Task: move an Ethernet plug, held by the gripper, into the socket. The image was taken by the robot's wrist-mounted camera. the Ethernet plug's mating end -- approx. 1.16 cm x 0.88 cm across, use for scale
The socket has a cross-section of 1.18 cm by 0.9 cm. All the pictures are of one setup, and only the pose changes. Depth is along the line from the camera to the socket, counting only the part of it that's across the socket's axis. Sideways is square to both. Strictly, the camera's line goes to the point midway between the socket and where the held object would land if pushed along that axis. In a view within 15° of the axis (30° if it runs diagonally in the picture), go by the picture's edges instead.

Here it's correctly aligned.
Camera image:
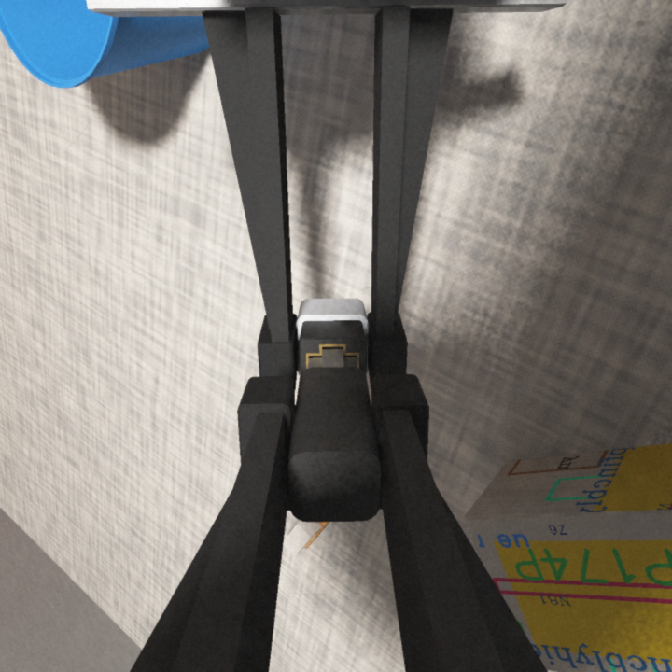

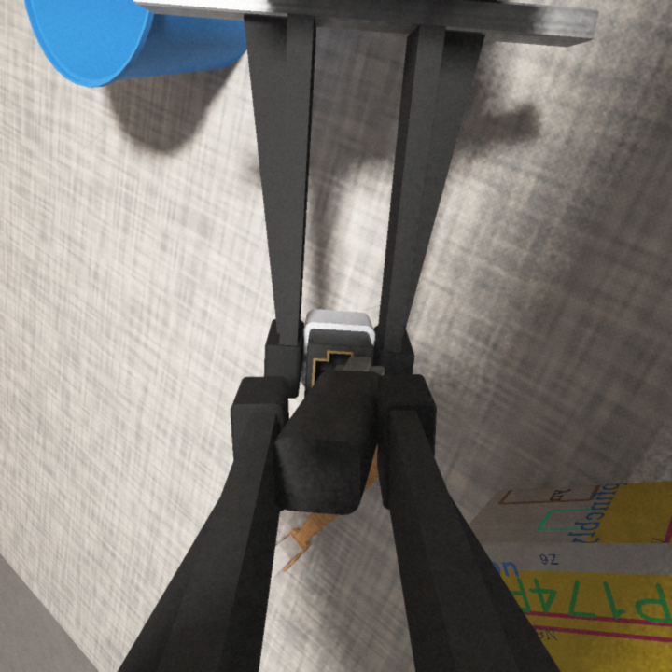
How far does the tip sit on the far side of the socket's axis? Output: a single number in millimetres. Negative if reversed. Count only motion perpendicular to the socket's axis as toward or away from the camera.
+1.0
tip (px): (360, 378)
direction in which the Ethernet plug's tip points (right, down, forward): [0.18, -0.23, 0.96]

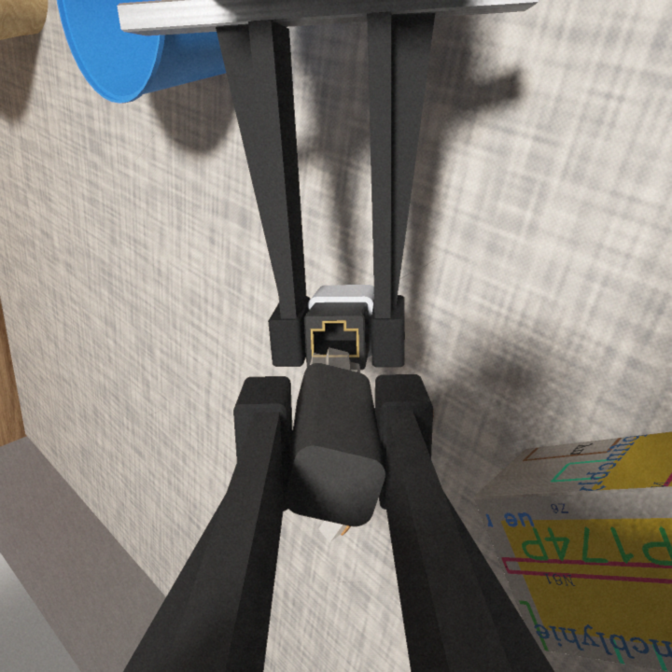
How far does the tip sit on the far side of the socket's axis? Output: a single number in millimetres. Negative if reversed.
+1.4
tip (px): (332, 370)
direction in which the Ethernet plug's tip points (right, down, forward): [-0.01, -0.30, 0.95]

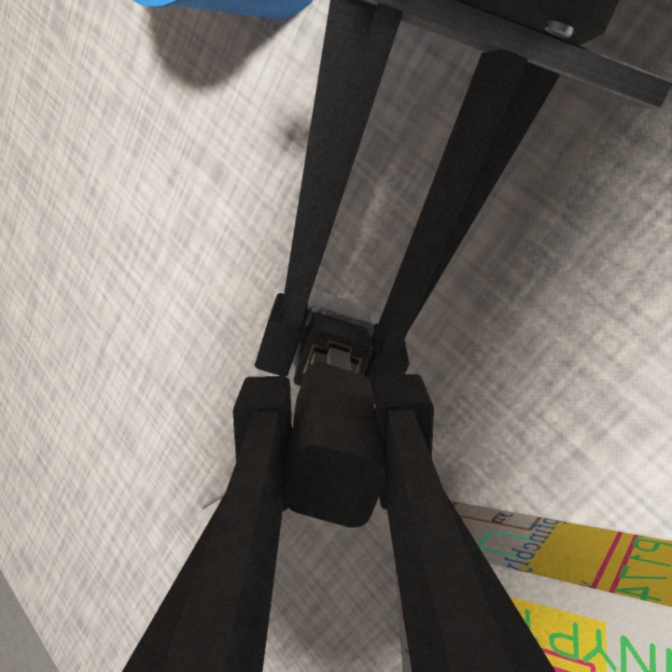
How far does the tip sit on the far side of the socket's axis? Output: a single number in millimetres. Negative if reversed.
0.0
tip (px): (332, 370)
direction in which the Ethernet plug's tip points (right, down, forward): [-0.01, -0.30, 0.95]

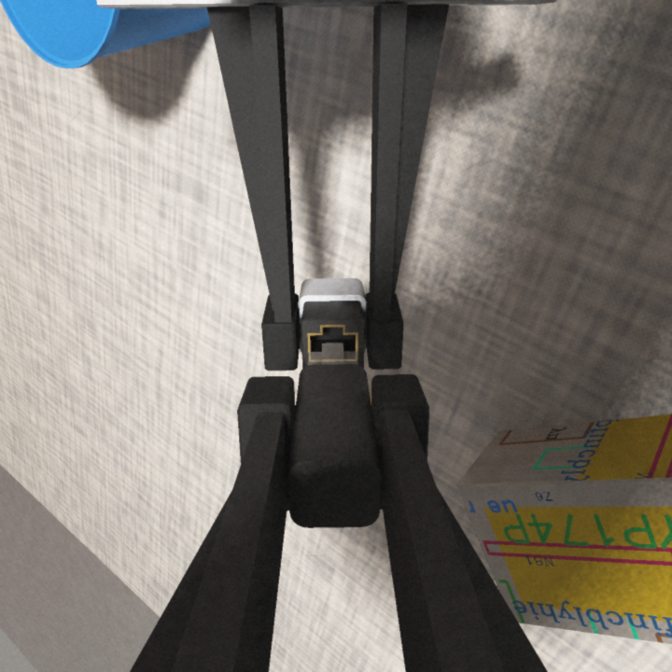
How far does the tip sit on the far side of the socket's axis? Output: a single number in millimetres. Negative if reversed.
-0.1
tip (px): (332, 363)
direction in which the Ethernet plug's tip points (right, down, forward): [-0.01, -0.36, 0.93]

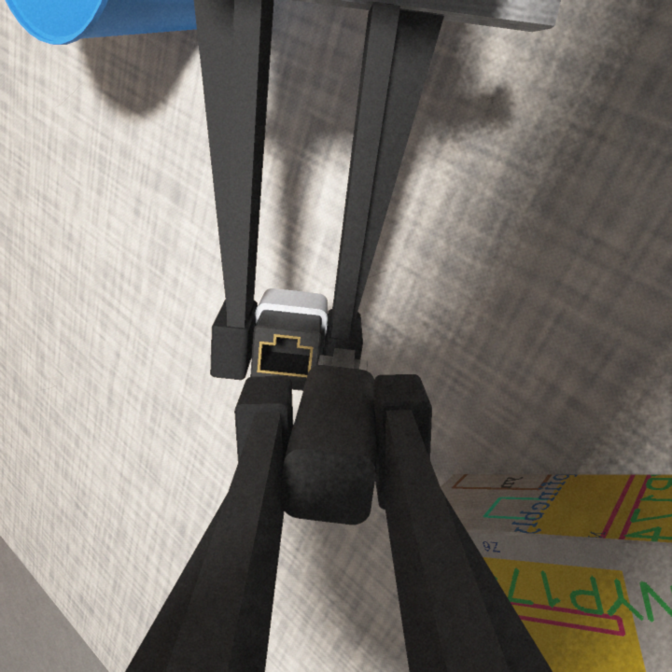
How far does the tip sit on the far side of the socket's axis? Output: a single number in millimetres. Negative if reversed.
+1.2
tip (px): (342, 369)
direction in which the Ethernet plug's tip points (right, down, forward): [0.05, -0.30, 0.95]
